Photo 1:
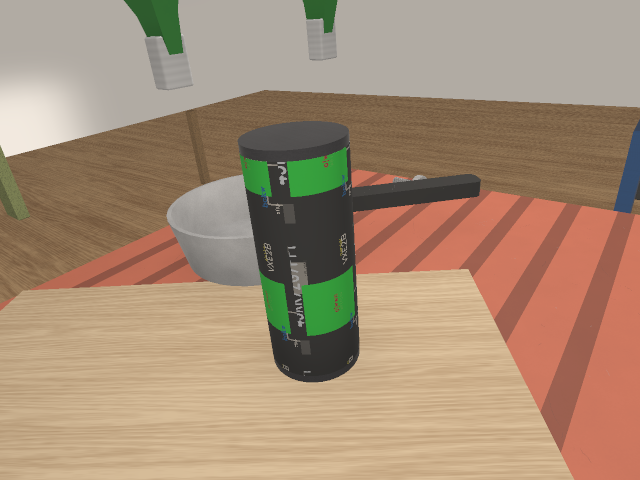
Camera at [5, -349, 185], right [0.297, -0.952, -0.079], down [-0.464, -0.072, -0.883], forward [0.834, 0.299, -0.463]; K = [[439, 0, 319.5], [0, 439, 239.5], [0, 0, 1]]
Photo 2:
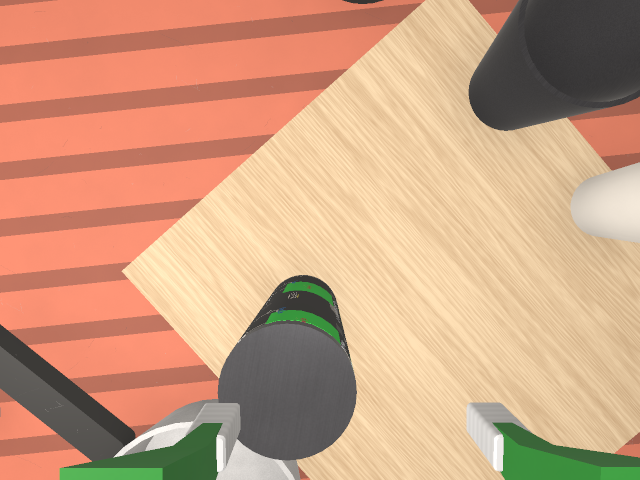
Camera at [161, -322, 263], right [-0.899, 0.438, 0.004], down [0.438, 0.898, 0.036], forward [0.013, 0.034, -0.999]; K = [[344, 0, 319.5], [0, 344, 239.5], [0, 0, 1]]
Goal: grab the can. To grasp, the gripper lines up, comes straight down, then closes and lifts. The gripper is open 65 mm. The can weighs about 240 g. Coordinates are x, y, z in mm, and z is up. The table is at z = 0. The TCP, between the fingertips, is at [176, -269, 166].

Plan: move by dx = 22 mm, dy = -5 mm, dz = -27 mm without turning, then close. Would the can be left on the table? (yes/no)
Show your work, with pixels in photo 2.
Open fingertips: [197, 390] and [374, 389]
Their height above the table: 138 mm
Way in: clear.
Between the pads: nothing. They close 4 mm short of it.
Answer: yes

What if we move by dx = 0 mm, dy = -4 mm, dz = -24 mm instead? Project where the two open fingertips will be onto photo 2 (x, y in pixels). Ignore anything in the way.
[251, 370] and [432, 370]

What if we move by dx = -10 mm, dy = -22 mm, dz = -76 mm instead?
[272, 287] and [400, 287]

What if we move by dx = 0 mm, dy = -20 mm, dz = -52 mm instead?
[247, 312] and [396, 312]

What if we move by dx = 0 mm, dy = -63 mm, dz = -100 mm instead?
[231, 224] and [345, 224]

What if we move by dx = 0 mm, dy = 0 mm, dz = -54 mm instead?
[268, 350] and [414, 350]

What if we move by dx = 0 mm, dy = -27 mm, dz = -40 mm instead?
[233, 303] and [394, 303]
